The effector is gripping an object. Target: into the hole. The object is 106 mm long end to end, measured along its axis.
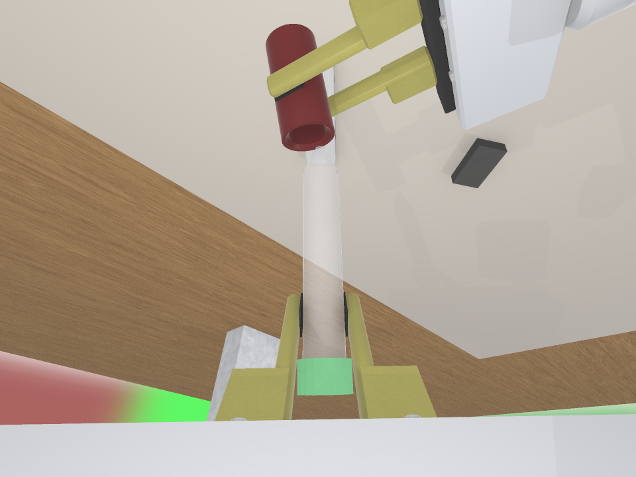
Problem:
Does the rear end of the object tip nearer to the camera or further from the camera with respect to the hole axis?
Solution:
nearer
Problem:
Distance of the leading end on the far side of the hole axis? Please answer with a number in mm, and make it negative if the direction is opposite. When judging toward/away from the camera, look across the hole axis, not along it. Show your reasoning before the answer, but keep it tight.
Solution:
Leading end at [320, 148], hole at [308, 137]
Gap along the axis ≈ 5.2 mm
Pushed straight in, it lands at [318, 138]
Its miss has a component of 2.9 px further from the camera
Scale that way ≈ 1.1 px/mm
Offset = 2.9 / 1.1 = 2.6 mm
Answer: 2.6
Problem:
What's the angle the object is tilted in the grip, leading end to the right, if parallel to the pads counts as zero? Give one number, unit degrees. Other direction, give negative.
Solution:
0
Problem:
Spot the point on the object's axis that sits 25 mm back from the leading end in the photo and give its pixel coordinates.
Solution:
[321, 195]
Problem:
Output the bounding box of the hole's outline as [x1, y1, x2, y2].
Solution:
[289, 126, 327, 147]
